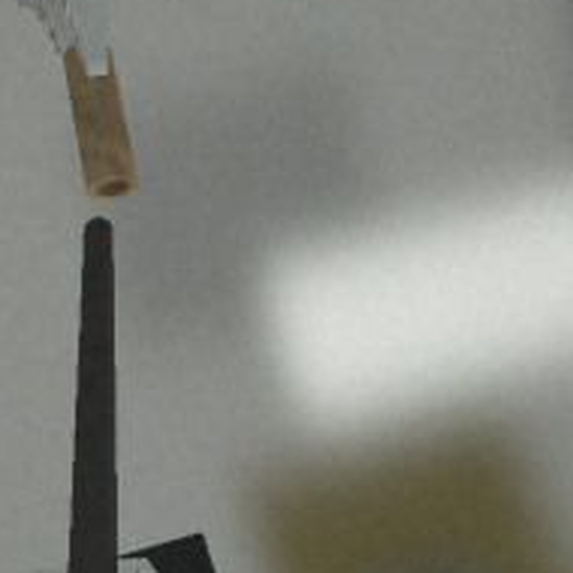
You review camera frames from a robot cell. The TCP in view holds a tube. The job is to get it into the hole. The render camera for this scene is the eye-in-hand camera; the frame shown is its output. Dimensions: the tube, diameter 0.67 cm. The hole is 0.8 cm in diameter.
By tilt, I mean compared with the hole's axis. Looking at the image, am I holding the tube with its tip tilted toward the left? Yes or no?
No
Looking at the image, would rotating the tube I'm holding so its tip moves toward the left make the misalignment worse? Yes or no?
No
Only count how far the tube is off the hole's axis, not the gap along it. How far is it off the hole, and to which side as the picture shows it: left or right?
4.8 mm to the left
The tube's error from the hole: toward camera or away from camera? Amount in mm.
Away from camera, 2.6 mm.
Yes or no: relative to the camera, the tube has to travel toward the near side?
Yes
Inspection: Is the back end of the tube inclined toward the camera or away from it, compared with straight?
The back end is inclined 42° toward the camera.
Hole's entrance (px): (112, 188)
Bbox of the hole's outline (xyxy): [95, 180, 129, 196]
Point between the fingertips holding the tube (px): (93, 571)
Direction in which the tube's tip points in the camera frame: [-0.03, -0.55, 0.84]
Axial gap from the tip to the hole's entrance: 8.3 mm
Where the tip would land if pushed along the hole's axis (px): (92, 196)
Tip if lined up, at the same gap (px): (119, 222)
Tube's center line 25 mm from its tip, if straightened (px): (117, 336)
